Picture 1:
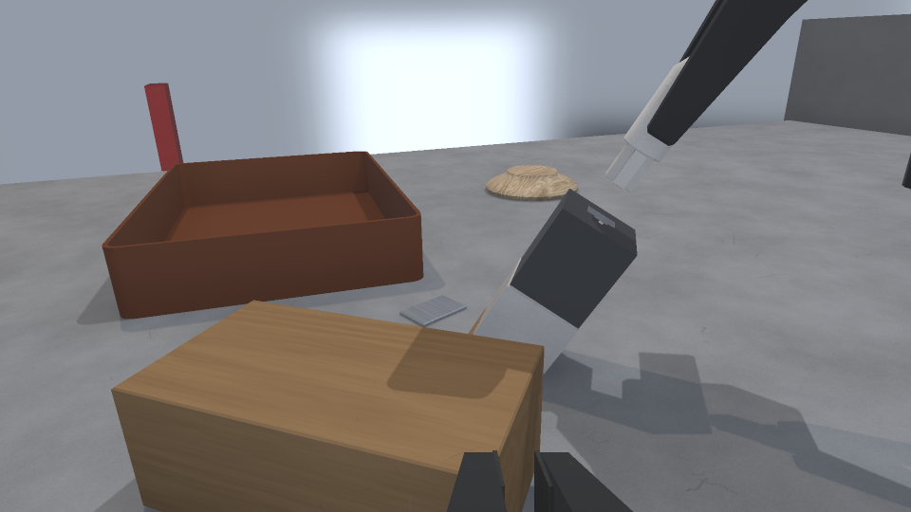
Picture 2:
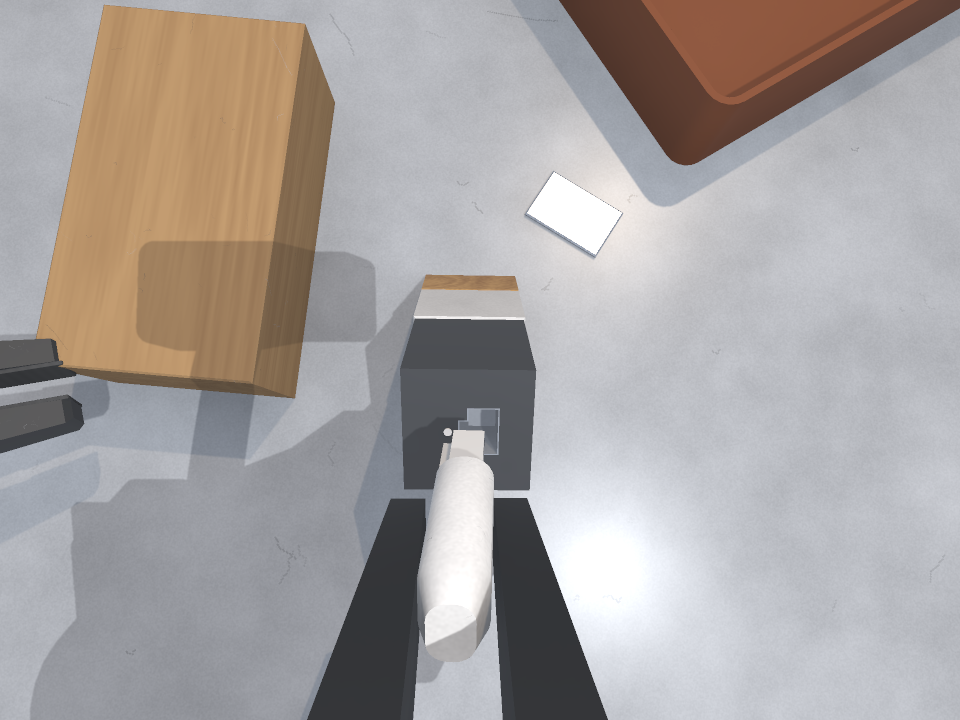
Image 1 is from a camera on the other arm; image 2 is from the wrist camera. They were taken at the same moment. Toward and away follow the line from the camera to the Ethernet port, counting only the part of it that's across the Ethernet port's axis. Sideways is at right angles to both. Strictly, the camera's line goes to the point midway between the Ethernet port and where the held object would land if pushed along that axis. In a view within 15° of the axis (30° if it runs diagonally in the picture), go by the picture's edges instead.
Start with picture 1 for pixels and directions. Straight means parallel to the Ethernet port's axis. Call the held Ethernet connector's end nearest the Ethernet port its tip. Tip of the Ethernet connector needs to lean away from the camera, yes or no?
No
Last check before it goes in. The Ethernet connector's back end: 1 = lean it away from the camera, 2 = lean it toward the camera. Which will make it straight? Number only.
1
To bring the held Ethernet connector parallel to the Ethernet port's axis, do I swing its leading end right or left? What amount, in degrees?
0.0 deg
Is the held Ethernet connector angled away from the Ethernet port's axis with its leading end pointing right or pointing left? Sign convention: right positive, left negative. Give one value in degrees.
0.0
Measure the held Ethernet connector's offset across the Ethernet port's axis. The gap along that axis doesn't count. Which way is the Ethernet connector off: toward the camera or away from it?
Toward the camera, 3.8 mm.
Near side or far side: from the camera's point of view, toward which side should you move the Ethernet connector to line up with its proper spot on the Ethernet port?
Far side
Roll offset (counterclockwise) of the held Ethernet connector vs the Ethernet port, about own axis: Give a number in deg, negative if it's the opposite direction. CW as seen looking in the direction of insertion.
0.0
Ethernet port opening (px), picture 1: (601, 216)
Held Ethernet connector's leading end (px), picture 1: (618, 182)
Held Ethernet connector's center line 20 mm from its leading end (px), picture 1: (649, 138)
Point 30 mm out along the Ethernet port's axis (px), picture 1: (646, 155)
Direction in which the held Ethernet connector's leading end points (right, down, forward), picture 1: [-0.46, 0.75, 0.47]
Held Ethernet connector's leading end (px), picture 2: (468, 453)
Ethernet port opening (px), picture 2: (483, 432)
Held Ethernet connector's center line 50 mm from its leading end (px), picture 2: (451, 628)
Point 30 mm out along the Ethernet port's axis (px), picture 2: (484, 503)
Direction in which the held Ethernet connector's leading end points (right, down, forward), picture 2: [0.03, -0.36, 0.93]
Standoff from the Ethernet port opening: 16.0 mm
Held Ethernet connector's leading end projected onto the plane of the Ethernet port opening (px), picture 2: (469, 420)
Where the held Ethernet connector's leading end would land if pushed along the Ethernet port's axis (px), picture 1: (594, 214)
